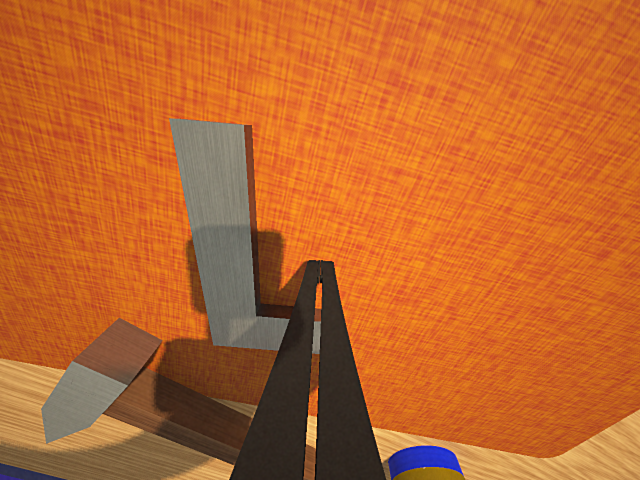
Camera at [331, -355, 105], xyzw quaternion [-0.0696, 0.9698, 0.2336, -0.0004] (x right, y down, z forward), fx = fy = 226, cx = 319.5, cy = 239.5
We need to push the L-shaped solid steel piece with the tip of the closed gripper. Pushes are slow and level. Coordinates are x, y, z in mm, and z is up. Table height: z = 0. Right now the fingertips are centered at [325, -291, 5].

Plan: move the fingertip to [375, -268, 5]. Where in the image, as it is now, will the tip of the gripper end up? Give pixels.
[227, 285]

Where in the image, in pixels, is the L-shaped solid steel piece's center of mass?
[247, 278]

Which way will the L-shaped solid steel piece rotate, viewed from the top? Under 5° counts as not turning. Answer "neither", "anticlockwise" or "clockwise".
neither

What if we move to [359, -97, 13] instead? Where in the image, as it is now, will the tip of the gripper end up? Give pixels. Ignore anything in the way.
[252, 448]

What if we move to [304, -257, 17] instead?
[349, 331]

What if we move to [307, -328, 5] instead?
[373, 200]
